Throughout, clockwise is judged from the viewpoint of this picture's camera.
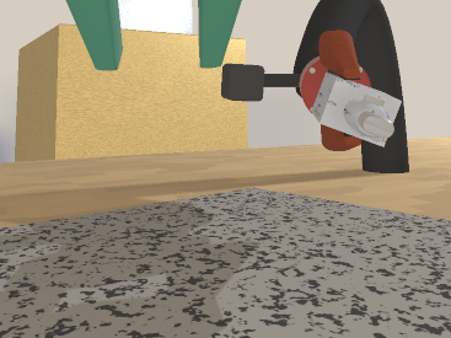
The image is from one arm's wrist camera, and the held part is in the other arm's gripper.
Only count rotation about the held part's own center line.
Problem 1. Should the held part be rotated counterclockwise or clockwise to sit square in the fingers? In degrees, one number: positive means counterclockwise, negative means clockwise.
21

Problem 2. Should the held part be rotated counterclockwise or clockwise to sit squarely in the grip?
counterclockwise
